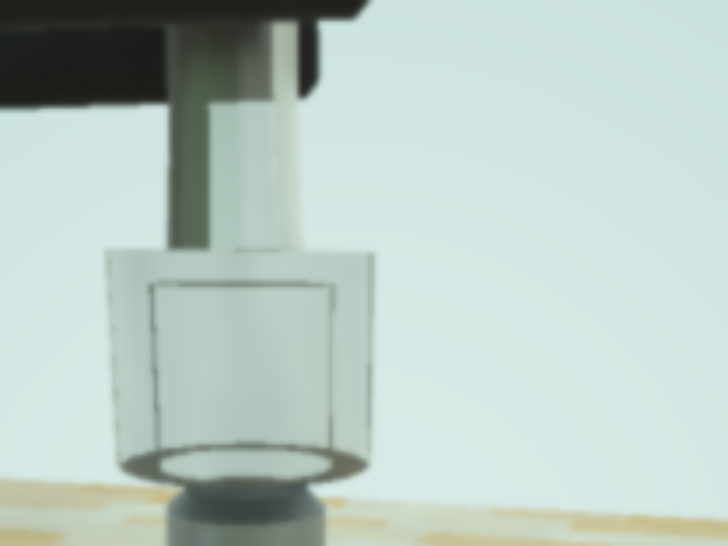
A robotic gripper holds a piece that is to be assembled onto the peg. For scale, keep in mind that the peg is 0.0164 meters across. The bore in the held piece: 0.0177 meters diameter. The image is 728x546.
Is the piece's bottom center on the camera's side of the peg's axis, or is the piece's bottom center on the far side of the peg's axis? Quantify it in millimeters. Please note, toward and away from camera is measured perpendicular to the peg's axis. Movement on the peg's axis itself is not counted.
0 mm
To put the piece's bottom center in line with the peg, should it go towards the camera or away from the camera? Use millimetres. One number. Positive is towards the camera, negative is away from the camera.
0
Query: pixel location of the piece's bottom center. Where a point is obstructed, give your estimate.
x=245, y=464
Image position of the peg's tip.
x=245, y=487
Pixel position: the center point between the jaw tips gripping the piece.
x=338, y=8
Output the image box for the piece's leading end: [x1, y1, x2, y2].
[117, 443, 371, 489]
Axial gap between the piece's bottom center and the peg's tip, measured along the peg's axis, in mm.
2 mm
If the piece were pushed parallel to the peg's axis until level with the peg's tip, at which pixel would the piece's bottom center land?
x=245, y=487
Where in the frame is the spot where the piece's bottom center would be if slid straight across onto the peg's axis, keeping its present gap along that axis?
x=245, y=464
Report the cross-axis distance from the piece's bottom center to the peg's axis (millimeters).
0
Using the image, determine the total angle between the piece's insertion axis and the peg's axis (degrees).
0.0
